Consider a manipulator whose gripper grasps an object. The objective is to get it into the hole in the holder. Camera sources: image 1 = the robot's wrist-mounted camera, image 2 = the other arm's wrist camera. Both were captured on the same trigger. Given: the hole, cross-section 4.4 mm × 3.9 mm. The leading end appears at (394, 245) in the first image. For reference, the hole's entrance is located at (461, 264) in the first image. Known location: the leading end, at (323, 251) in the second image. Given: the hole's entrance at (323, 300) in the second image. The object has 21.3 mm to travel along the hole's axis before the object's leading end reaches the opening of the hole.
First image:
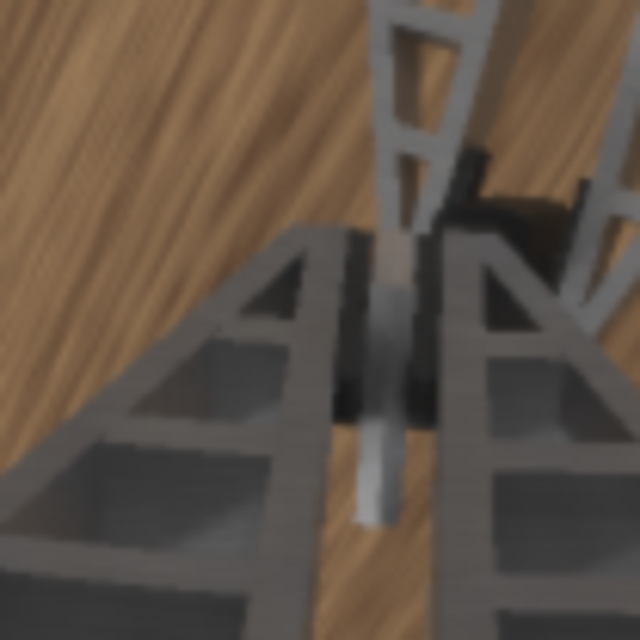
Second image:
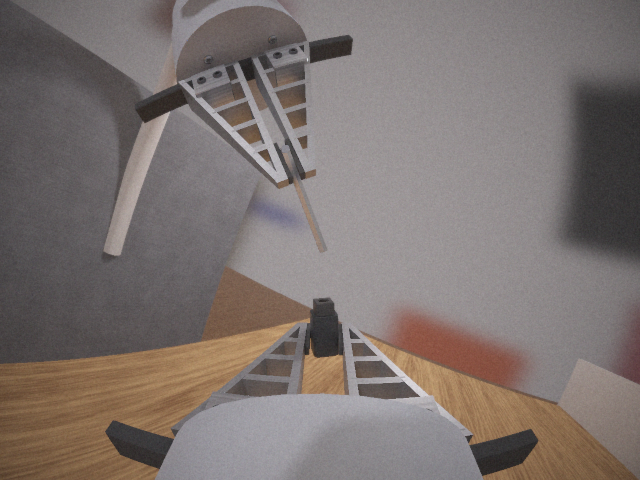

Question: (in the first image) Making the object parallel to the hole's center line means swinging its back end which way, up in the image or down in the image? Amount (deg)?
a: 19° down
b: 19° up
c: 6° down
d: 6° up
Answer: d
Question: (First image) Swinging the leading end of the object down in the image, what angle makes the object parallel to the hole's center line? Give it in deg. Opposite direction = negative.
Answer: 6
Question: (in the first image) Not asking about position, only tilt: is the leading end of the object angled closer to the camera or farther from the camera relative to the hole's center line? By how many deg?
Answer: Farther, 19°
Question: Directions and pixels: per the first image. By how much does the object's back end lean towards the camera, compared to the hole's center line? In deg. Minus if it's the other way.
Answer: 19
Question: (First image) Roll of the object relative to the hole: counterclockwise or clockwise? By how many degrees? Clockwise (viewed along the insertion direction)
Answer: Can't tell exactly from this view: probably between 33° clockwise and 9° counterclockwise. A closer look or another angle would help.
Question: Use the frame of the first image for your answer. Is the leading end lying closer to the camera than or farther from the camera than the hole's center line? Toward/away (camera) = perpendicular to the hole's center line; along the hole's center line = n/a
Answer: Closer
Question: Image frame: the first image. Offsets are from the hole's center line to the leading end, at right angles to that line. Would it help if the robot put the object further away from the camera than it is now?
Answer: Yes
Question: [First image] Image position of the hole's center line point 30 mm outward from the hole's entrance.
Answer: (356, 294)
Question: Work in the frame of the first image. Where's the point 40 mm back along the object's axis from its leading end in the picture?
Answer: (391, 305)
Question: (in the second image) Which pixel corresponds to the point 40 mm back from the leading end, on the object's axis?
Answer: (287, 156)
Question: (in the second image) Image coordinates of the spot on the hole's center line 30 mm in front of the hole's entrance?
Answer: (321, 228)
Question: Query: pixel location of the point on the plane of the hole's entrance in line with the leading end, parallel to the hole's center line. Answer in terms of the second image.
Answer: (324, 303)
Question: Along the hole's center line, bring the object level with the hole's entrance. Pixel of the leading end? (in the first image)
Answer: (465, 229)
